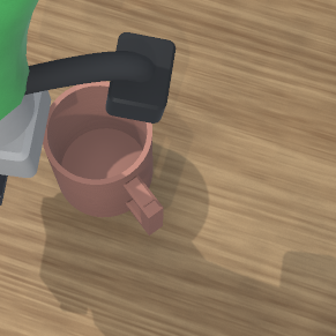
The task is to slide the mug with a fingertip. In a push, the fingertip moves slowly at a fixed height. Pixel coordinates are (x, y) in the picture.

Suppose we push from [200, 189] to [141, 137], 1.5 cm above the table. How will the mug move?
It slides, and turns counterclockwise by about 25° (seen from above).
